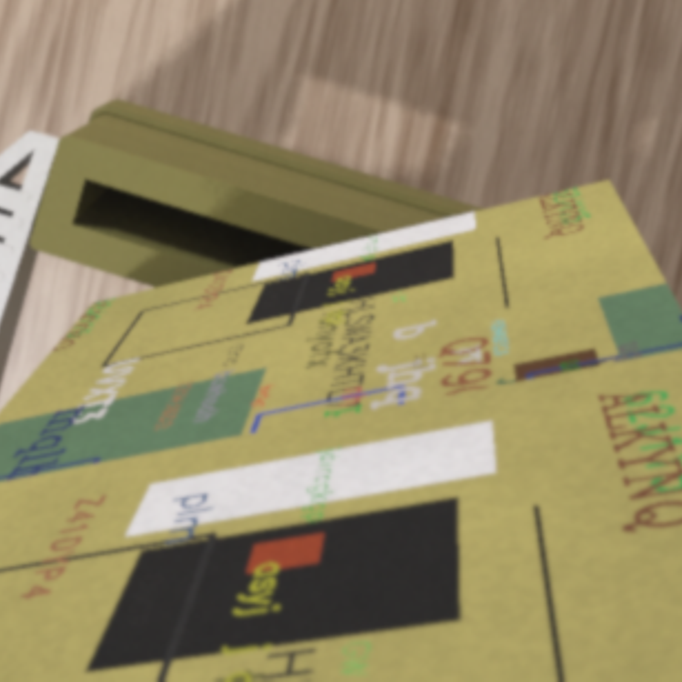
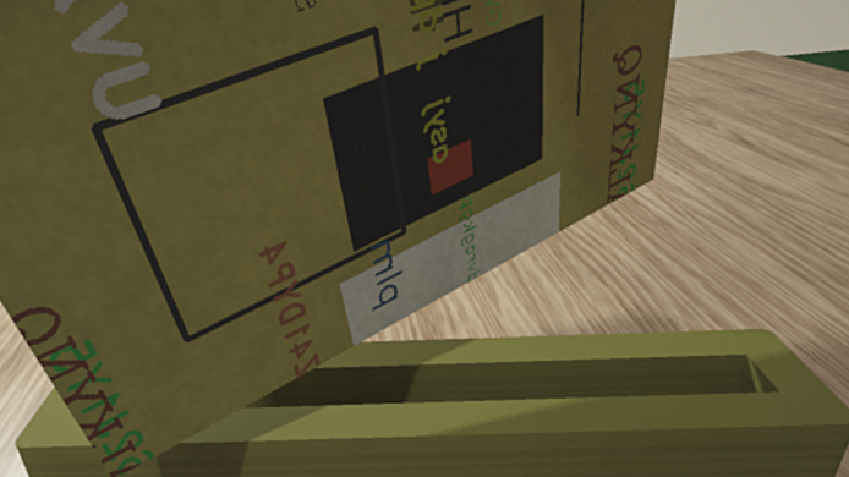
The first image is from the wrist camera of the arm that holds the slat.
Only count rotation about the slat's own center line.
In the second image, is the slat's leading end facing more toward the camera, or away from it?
away
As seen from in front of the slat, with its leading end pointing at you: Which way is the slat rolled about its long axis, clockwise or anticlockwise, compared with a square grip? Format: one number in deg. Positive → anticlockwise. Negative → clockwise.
-17
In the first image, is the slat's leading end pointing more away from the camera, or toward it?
away
